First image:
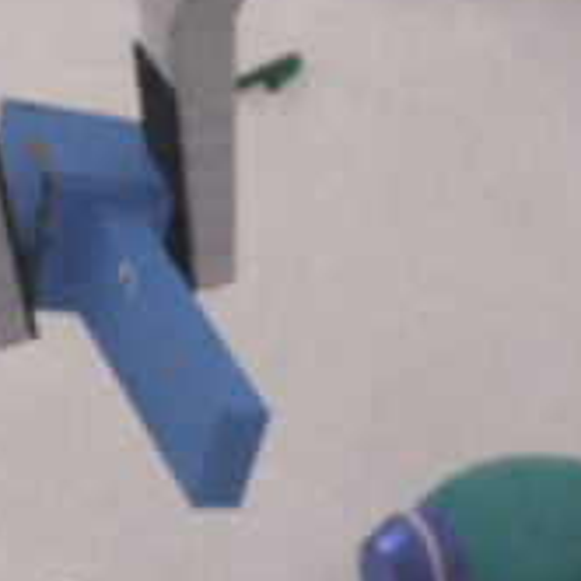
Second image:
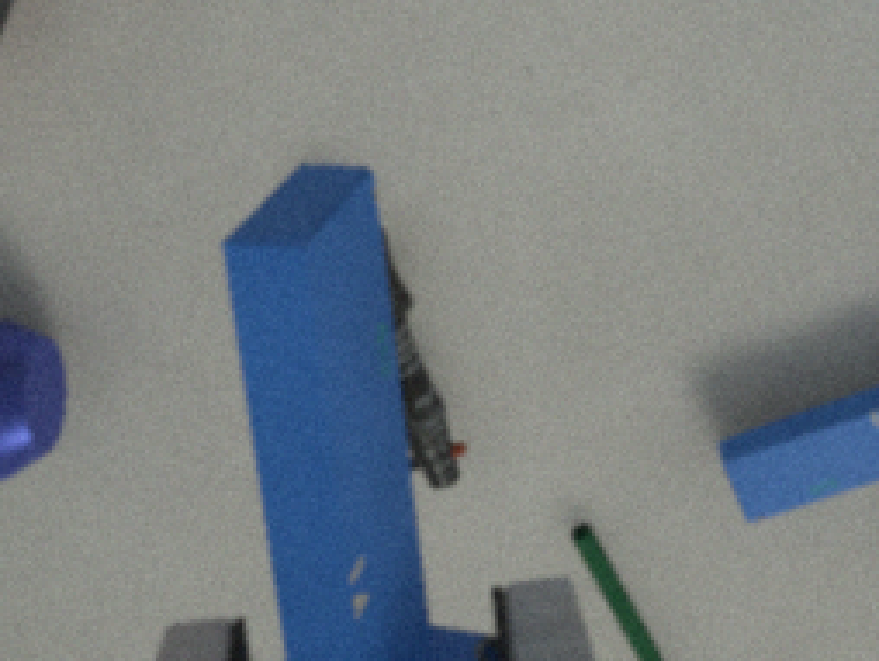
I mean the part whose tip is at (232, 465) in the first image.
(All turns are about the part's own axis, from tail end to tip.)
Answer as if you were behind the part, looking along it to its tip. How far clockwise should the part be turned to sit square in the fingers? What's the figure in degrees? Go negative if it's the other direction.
21.5
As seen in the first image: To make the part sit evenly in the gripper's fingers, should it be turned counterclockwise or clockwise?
counterclockwise
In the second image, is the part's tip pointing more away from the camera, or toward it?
toward
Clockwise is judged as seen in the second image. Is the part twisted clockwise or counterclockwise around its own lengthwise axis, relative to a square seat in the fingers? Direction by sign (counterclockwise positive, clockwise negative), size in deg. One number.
-21.5
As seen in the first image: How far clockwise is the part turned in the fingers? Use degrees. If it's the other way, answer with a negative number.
21.5
